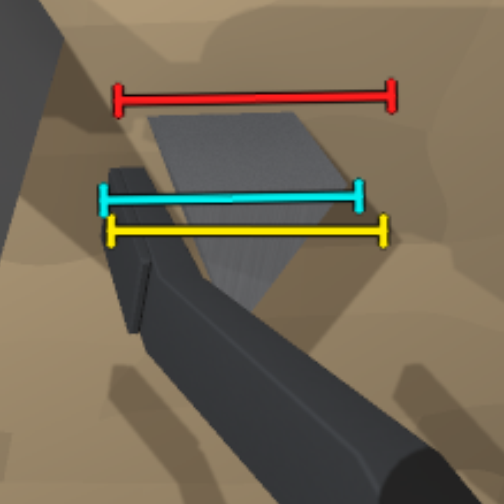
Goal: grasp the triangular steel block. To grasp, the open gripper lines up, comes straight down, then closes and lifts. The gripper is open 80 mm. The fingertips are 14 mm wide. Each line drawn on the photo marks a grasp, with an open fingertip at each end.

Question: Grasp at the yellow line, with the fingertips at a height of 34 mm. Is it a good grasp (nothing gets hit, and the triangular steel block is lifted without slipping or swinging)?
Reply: Yes.
